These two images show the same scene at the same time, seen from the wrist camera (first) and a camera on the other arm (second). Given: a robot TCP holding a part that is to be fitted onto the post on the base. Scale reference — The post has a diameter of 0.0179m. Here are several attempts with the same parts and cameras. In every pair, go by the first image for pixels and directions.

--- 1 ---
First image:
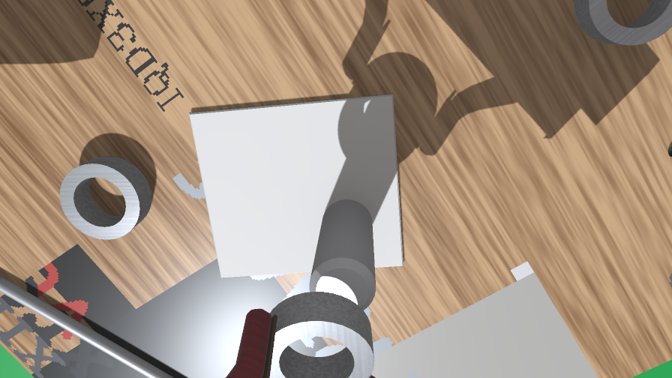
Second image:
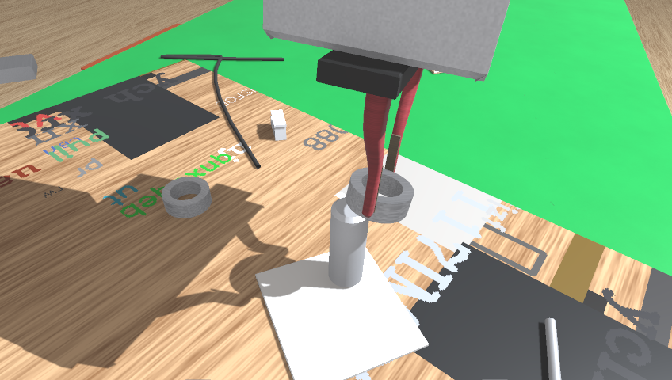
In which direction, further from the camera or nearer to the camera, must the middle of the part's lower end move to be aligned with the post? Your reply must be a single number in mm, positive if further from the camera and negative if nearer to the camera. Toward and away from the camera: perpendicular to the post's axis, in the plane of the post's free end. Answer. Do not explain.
-10

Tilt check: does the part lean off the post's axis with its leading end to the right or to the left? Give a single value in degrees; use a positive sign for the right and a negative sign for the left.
-4

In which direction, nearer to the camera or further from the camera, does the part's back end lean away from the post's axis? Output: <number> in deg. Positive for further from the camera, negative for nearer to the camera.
10

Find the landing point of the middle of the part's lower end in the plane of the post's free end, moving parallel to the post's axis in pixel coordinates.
(319, 322)

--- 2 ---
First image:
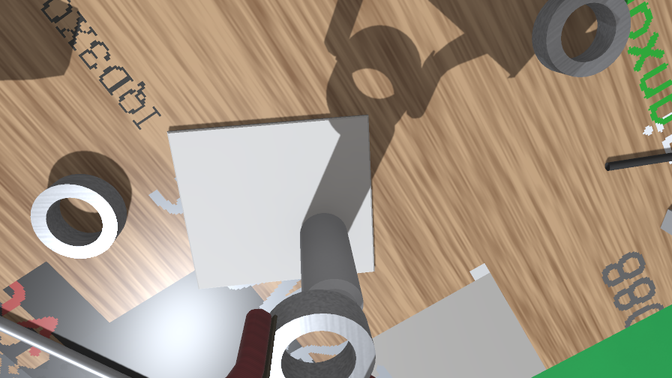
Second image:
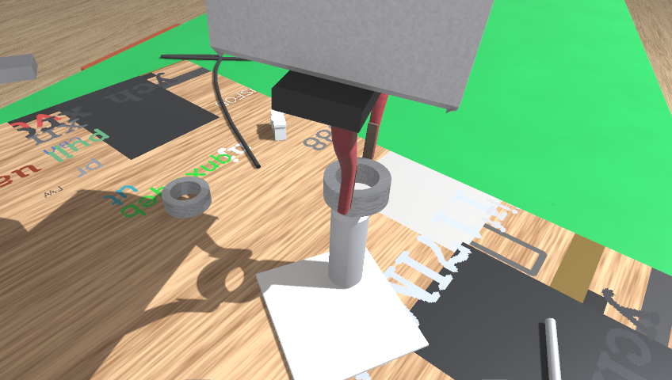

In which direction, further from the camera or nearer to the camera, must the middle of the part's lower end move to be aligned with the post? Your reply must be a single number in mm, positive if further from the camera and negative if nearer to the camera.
1

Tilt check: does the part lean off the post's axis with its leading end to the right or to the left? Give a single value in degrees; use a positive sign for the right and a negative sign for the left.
-2

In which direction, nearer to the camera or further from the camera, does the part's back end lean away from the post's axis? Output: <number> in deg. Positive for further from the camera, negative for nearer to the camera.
0

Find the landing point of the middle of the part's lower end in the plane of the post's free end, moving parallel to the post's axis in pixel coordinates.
(313, 309)

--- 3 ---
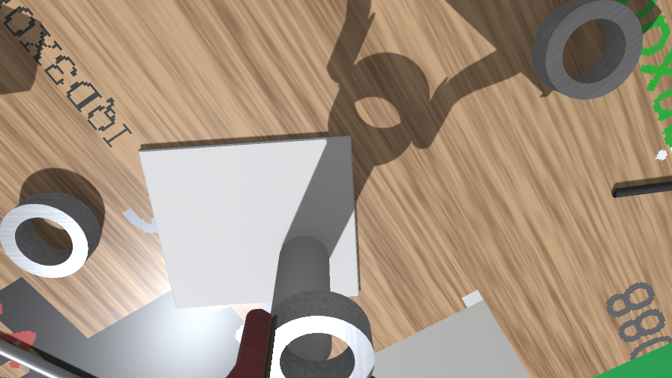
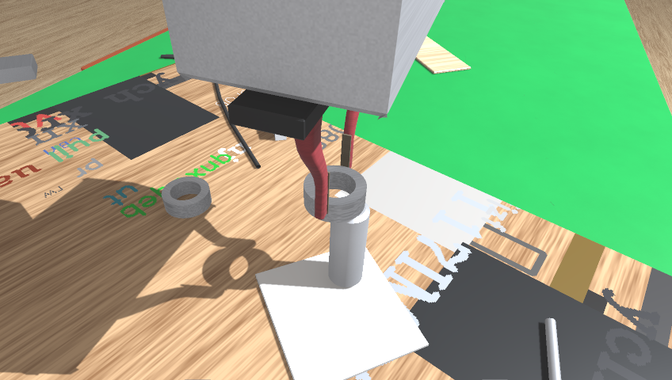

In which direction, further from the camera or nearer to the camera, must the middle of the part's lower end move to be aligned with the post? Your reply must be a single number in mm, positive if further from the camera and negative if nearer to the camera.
6

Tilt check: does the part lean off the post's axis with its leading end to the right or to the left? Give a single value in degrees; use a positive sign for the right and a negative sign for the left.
0

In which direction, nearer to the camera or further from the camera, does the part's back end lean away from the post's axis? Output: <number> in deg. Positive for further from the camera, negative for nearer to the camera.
0

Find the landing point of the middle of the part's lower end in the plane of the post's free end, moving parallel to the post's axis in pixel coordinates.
(317, 333)

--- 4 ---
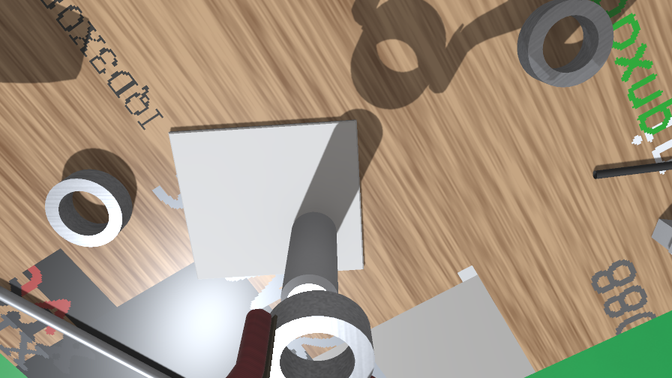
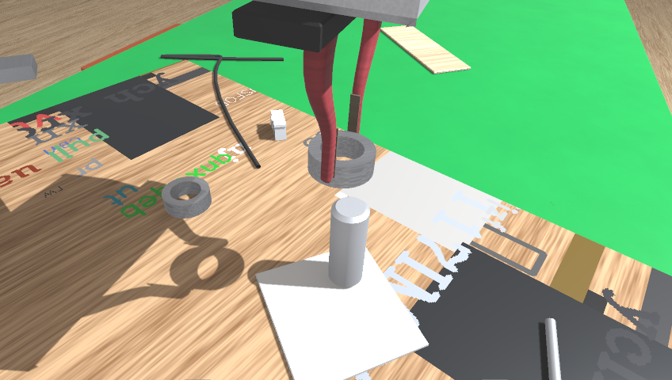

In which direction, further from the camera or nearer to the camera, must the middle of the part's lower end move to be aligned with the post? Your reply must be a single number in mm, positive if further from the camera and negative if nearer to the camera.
5

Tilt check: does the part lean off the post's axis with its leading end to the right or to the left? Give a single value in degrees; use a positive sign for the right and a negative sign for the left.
-1

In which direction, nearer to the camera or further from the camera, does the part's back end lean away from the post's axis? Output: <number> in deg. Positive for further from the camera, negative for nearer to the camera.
2

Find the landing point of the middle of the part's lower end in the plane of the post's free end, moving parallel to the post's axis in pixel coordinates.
(319, 289)
